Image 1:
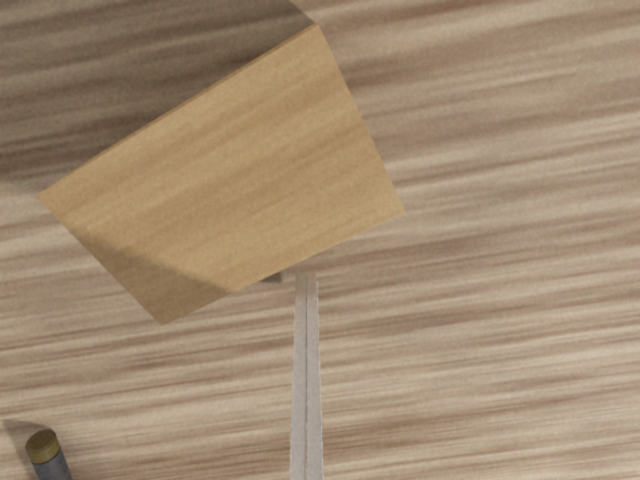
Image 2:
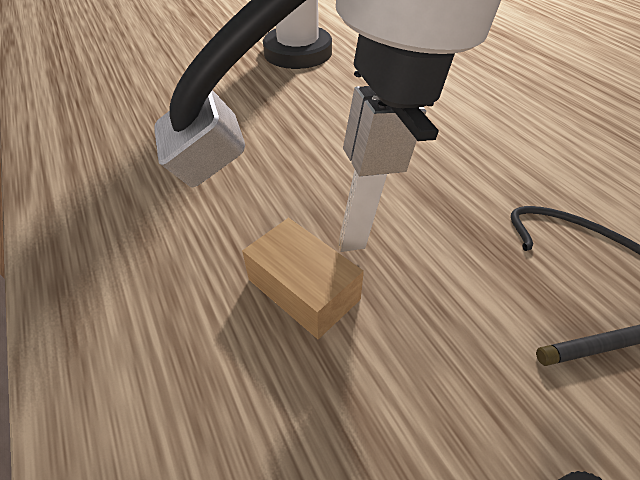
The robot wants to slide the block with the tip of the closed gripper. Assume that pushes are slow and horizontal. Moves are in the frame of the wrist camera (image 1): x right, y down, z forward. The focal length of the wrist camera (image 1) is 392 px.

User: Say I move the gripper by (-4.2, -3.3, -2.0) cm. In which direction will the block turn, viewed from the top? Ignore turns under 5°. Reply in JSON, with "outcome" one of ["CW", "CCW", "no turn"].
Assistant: {"outcome": "CW"}

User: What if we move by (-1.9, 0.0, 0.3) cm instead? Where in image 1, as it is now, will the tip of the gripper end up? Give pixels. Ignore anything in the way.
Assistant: (250, 292)

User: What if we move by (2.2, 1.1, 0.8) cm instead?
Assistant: (369, 322)

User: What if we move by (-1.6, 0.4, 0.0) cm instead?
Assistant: (258, 306)

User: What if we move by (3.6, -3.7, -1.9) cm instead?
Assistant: (431, 174)
